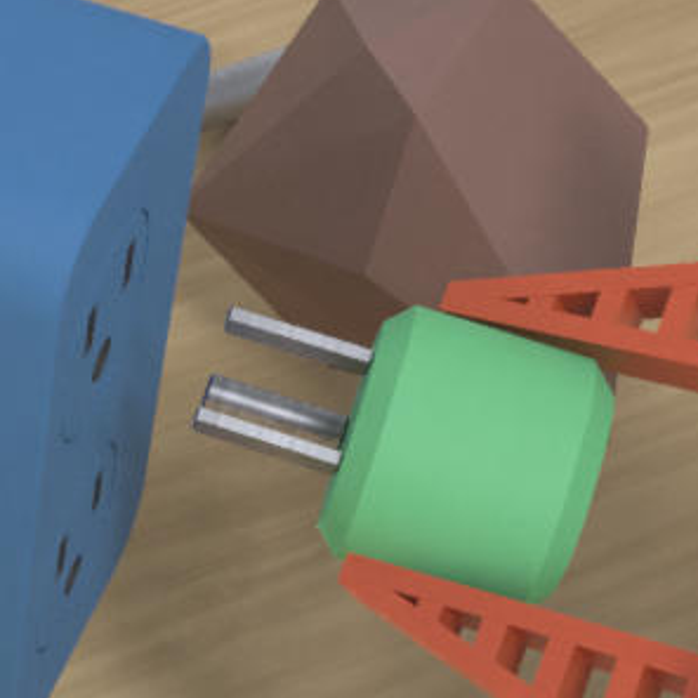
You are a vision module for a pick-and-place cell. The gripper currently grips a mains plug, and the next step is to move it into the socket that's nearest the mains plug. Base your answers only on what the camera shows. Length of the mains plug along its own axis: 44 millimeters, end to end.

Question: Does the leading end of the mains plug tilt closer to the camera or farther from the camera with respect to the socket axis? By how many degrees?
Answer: 7° closer
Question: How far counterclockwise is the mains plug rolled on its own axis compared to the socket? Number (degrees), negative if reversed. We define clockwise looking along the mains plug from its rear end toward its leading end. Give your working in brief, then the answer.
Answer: Across its leading end, its midline runs from (190, 433) to (225, 324)
Matched to the socket, that would run from (193, 420) to (221, 338)
So it's rolled about 29° counterclockwise
Answer: 29
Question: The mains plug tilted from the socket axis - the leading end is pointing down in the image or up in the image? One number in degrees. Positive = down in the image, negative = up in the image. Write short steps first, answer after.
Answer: Leading end at (208, 379)
30 mm back along its center line: (458, 458)
If it were straight, that would be at (456, 465)
The difference has a component of 7.1 px up in the image
At about 8.61 px/mm, that's 7.1 / 8.61 = 0.8 mm
Its rear end leans asin(0.8 / 30) = 2° that way, so its leading end points down in the image
Answer: 2
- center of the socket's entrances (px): (106, 326)
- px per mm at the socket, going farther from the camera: 1.6
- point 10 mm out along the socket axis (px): (183, 353)
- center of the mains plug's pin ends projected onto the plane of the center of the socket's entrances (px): (97, 340)
